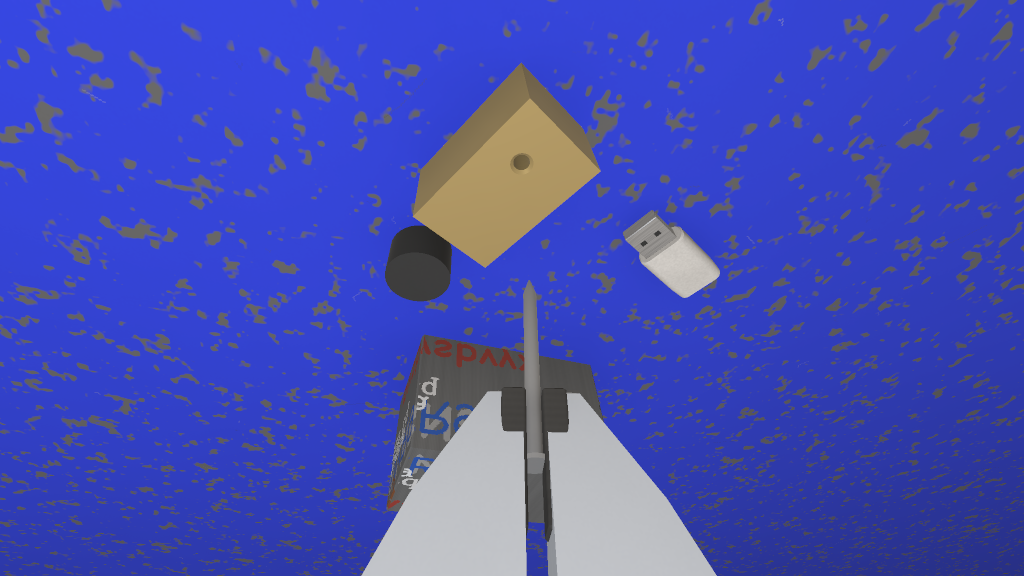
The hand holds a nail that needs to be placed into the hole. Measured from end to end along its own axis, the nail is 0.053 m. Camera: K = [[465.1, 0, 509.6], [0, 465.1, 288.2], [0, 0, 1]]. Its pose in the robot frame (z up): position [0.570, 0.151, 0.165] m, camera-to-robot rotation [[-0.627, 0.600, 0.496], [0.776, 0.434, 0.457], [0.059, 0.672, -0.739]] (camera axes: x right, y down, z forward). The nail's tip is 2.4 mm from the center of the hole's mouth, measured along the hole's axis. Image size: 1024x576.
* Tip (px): (529, 280)
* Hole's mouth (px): (521, 164)
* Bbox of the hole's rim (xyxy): [513, 156, 530, 171]
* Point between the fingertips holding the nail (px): (532, 396)
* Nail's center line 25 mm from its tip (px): (531, 352)
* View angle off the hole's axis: 28°
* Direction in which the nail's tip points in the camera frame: [0.01, -0.72, 0.70]
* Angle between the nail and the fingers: 0°
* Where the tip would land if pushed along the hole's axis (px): (528, 275)

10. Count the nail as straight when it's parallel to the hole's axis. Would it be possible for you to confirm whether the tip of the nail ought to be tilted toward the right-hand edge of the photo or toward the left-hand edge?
It ought to be tilted toward the left-hand edge.

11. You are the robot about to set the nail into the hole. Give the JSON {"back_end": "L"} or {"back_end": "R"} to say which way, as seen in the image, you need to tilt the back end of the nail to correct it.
{"back_end": "R"}

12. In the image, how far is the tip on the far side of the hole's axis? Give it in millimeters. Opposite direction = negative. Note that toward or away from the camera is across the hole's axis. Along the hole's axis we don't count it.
35

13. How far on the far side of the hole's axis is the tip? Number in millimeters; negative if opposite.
35

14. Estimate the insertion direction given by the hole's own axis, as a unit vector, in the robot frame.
[0.00, 0.00, -1.00]

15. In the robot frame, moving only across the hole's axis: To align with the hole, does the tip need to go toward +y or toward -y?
-y

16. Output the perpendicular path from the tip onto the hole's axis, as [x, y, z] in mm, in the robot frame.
[-25.4, -23.7, 0.0]

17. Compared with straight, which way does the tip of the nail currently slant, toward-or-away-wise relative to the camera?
Toward the camera

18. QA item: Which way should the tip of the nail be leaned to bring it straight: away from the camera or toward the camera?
The tip should be leaned 3° away from the camera.
